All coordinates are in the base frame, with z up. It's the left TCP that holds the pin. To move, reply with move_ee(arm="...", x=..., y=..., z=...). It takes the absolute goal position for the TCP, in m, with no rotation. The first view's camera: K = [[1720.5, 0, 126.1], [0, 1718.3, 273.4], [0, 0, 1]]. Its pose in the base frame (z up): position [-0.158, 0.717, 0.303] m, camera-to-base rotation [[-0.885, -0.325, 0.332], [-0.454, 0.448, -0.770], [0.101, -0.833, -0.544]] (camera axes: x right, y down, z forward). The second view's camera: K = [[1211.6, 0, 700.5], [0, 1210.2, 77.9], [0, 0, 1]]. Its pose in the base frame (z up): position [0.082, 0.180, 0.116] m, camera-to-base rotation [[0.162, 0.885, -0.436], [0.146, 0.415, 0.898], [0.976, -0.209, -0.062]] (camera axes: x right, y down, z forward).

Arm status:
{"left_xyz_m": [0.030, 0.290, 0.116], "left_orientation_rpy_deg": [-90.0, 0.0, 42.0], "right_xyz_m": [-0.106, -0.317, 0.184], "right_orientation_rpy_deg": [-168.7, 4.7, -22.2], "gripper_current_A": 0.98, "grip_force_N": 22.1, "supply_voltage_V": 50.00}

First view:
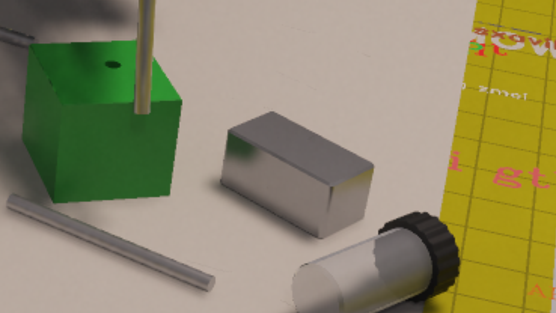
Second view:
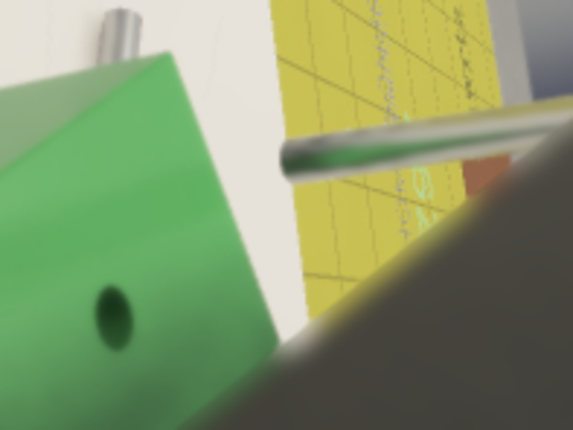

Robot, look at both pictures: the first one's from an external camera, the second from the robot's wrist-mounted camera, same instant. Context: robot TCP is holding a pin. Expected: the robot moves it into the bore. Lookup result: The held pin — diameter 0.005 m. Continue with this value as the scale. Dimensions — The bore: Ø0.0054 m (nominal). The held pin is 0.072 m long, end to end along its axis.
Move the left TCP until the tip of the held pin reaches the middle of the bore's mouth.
move_ee(arm="left", x=0.054, y=0.263, z=0.114)
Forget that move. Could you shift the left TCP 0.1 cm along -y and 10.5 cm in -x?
move_ee(arm="left", x=-0.075, y=0.289, z=0.116)
